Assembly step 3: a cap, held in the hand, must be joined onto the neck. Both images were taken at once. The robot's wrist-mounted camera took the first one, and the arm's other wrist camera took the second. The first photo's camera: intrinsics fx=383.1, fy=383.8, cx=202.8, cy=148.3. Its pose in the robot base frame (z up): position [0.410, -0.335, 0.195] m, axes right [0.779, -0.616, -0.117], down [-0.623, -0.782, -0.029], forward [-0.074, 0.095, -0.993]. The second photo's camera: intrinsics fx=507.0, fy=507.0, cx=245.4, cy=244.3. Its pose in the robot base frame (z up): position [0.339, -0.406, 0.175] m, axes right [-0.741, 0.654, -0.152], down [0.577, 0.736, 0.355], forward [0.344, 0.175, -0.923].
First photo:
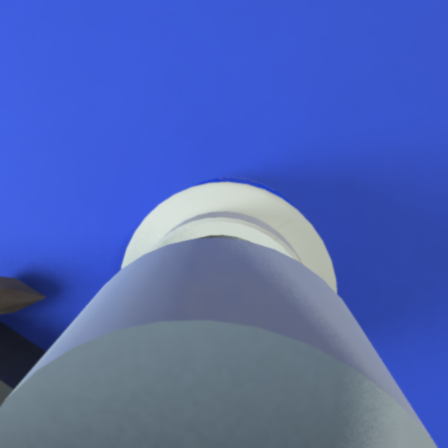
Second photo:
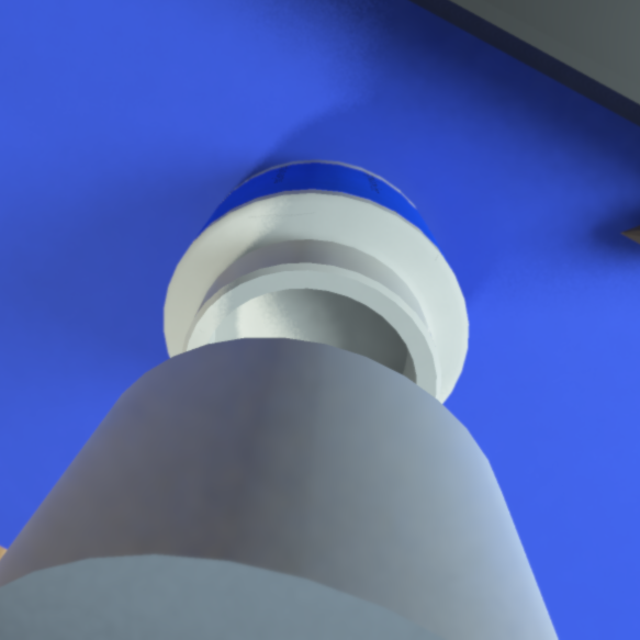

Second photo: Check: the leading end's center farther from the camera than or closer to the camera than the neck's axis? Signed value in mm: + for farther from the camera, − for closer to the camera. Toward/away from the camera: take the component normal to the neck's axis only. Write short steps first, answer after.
The second photo: leading end at (282, 523), neck at (305, 384)
The first photo: leading end at (217, 388), neck at (220, 313)
Let g be the gap along the axis, d the offset away from the second photo's camera, and s the offset to the right in the second photo
s ≈ -1.7 mm
In the second photo it looks 18.1 mm out along the axis: 0.59 g + 0.81 d + 0.01 s = 18.1
In the first photo it looks 12.4 mm out along the axis: 0.37 g - 0.92 d + 0.09 s = 12.4
Solving: g = 31.9 mm, d = -0.8 mm
So: -0.8
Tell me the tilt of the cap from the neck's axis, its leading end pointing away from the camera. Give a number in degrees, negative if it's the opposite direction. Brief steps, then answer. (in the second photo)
Leading end at (282, 523)
10 mm back along its center line: (272, 593)
If it were straight, that would be at (275, 598)
The difference has a component of 3.9 px closer to the camera
At about 5.92 px/mm, that's 3.9 / 5.92 = 0.7 mm
Its back end leans asin(0.7 / 10) = 4° that way, so its leading end points farther from the camera
So: 4
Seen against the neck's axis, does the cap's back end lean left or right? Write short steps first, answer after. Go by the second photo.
Leading end at (282, 523)
10 mm back along its center line: (272, 593)
If it were straight, that would be at (275, 598)
The difference has a component of 3.3 px left
At about 8.76 px/mm, that's 3.3 / 8.76 = 0.4 mm
Its back end leans asin(0.4 / 10) = 2° that way, so its leading end points right
So: Left
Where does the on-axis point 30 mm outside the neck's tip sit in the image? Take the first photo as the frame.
(209, 377)
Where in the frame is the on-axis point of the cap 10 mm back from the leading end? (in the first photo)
(214, 432)
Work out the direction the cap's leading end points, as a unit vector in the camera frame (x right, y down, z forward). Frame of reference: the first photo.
[0.09, -0.04, 1.00]
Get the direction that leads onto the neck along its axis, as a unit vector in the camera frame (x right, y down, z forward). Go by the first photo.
[0.12, 0.03, 0.99]
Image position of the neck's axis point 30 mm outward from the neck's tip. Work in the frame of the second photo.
(296, 518)
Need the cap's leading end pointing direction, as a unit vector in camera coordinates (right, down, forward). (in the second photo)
[0.19, -0.29, 0.94]
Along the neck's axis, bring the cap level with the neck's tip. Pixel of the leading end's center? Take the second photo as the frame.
(296, 380)
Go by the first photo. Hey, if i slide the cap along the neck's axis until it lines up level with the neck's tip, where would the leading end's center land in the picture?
(227, 317)
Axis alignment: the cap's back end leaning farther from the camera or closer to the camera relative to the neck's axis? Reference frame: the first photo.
Farther
